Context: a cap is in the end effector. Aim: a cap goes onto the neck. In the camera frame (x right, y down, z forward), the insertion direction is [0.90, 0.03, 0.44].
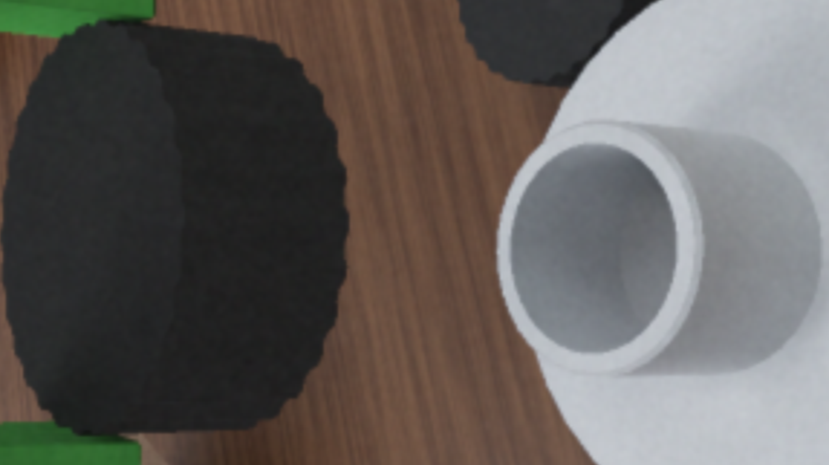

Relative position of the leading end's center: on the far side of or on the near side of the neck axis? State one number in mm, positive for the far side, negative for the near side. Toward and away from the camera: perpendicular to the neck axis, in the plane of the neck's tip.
1
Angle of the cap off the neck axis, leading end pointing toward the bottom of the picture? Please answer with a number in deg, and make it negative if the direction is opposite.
0
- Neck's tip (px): (587, 248)
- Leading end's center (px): (227, 233)
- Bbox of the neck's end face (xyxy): [497, 125, 694, 372]
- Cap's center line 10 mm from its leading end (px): (119, 228)
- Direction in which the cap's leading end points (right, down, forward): [0.90, 0.03, 0.44]
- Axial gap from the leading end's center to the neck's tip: 40 mm
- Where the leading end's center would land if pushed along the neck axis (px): (583, 247)
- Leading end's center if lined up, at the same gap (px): (231, 233)
